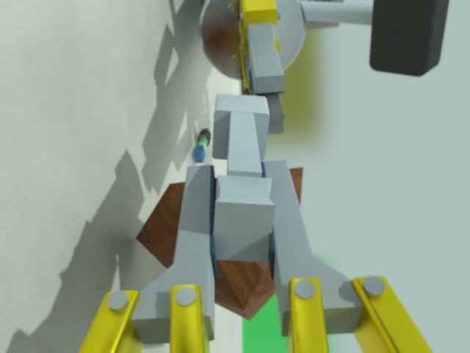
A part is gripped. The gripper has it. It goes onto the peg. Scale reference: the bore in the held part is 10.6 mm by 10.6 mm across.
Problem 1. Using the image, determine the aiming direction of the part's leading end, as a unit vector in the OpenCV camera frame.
[0.01, -0.52, 0.85]
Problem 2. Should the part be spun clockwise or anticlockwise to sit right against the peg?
anticlockwise
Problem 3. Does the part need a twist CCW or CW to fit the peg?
It needs a 7.6° twist CCW.
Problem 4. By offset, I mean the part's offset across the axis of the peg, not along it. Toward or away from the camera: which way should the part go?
Away from the camera
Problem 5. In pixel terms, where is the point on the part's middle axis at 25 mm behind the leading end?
[240, 146]
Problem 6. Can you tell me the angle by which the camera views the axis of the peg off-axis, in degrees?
27.7
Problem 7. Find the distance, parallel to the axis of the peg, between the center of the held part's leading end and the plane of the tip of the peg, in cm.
0.48 cm
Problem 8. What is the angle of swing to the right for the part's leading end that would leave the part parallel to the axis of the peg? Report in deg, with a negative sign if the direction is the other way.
-1.1
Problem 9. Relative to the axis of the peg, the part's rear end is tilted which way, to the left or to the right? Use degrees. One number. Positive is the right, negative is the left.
-1.1
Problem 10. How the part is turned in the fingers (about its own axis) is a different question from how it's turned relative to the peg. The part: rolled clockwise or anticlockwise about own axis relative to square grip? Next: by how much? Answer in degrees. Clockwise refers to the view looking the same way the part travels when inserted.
7.6 degrees clockwise
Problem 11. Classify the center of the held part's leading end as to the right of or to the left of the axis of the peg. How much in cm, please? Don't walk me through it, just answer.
1.27 cm left
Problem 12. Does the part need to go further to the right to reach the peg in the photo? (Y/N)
Y
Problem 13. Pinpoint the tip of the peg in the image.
[270, 116]
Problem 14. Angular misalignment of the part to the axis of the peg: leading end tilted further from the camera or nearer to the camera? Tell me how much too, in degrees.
3.7 degrees further
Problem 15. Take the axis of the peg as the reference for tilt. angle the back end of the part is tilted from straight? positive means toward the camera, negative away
+3.7°
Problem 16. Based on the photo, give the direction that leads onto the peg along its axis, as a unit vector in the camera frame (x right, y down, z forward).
[-0.02, -0.57, 0.82]
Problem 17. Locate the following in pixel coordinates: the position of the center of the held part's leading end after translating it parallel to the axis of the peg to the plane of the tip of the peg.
[239, 113]
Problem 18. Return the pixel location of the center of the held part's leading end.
[239, 118]
